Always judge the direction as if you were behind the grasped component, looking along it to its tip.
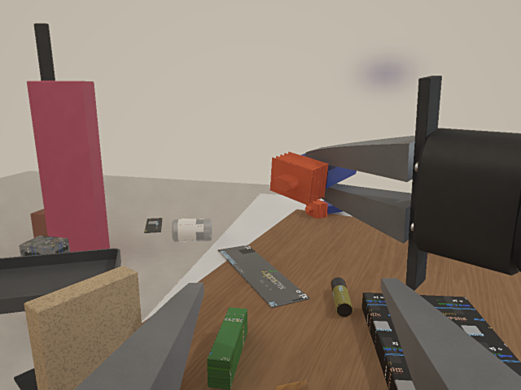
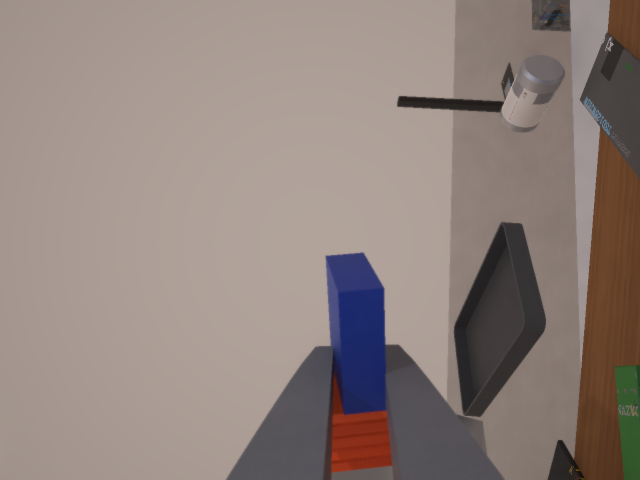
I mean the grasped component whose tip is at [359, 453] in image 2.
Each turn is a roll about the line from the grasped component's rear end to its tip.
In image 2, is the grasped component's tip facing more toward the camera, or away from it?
away
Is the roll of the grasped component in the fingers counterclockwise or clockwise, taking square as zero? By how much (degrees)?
counterclockwise, 9 degrees
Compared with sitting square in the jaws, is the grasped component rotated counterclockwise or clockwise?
counterclockwise
